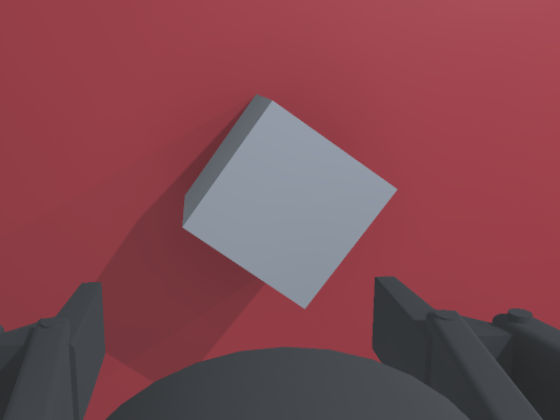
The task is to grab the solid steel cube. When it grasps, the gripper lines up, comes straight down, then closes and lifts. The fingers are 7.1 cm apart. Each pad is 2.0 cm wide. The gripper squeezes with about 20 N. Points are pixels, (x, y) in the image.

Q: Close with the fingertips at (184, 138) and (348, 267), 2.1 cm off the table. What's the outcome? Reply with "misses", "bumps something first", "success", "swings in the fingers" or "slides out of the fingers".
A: success
